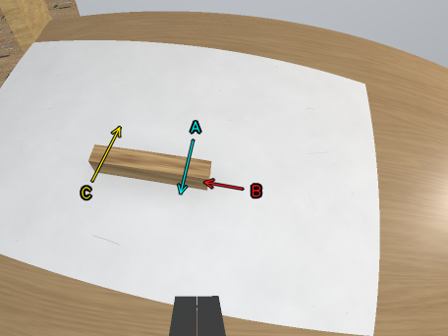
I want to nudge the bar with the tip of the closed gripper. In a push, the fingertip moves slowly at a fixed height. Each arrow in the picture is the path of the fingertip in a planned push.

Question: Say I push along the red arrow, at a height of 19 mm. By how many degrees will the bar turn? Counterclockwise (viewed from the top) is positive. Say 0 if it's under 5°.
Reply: 0
